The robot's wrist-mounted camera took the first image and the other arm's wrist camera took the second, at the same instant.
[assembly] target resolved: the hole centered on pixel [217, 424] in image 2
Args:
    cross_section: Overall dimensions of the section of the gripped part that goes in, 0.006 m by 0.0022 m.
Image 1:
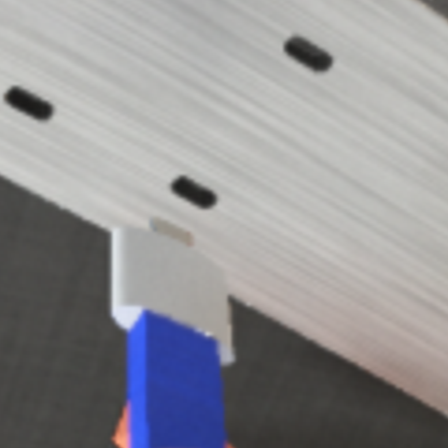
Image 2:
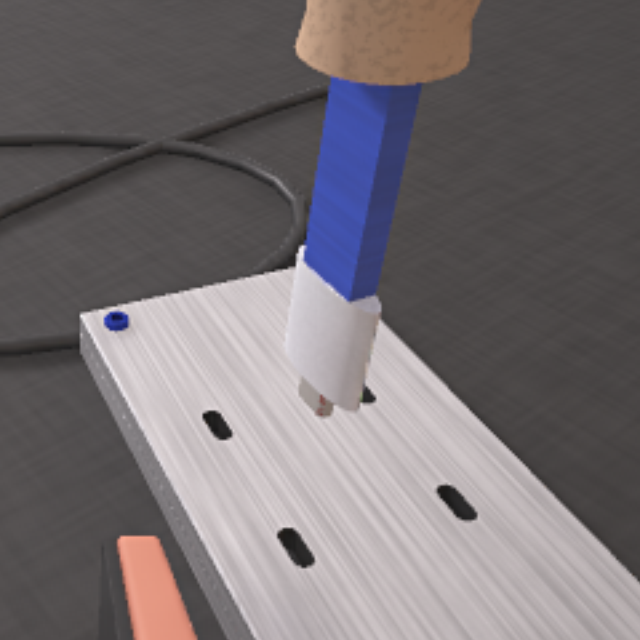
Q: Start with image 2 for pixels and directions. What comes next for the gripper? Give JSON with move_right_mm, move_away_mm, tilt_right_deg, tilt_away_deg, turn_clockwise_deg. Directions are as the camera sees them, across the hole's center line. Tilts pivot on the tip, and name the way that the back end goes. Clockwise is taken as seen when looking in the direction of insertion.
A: {"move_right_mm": -13.1, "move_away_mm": 13.2, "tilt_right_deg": 0, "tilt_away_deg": 0, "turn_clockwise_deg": 4}
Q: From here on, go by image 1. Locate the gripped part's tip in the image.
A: (169, 230)
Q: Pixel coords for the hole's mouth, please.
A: (29, 104)
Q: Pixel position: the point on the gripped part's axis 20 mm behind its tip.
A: (173, 332)
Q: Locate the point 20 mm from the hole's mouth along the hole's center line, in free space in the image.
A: (21, 187)
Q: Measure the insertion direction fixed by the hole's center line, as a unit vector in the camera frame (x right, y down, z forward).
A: [0.00, -0.75, 0.66]
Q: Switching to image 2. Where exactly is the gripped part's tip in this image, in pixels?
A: (314, 403)
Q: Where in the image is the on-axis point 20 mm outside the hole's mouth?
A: (226, 327)
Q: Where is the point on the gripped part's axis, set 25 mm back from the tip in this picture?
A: (344, 245)
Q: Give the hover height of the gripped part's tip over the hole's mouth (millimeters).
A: 19.6
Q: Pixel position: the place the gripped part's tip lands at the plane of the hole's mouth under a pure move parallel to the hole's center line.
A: (296, 501)
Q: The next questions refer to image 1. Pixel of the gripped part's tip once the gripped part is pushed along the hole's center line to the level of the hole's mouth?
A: (165, 146)
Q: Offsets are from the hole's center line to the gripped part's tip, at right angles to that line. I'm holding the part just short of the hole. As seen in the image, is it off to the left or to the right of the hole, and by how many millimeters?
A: To the right, 17.6 mm
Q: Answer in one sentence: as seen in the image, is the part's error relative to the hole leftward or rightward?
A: Its error is rightward.
